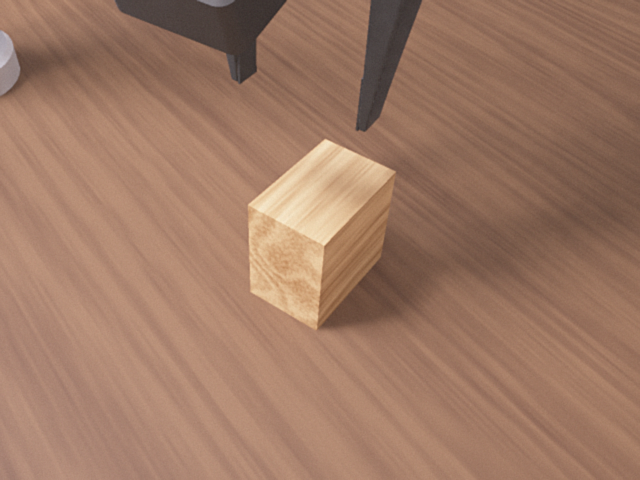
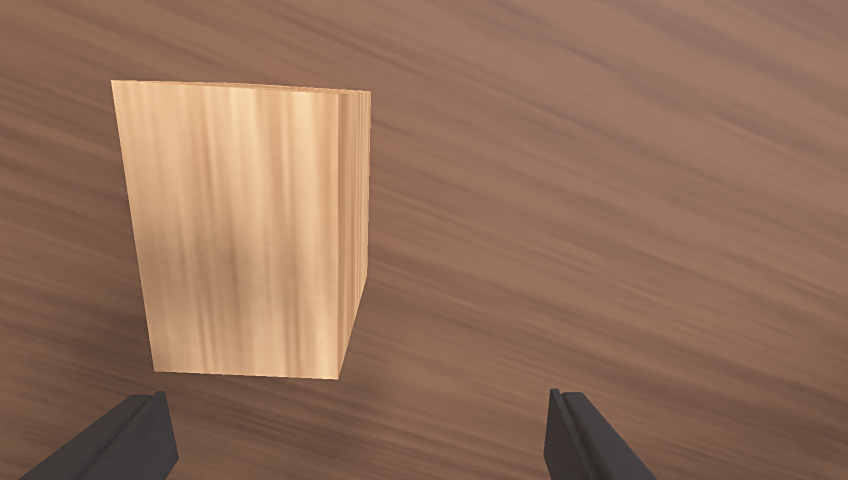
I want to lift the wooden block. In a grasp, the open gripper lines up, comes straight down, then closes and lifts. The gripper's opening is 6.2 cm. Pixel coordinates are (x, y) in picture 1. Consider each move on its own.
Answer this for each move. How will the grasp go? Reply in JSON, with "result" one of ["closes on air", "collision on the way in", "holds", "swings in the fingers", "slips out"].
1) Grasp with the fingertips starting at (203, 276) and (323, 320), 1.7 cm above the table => {"result": "slips out"}
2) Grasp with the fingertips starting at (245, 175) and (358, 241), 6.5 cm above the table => {"result": "closes on air"}
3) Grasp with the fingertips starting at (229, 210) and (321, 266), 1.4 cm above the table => {"result": "collision on the way in"}
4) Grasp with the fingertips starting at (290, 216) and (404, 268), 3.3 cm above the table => {"result": "collision on the way in"}
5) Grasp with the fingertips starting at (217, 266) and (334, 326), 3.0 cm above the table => {"result": "closes on air"}
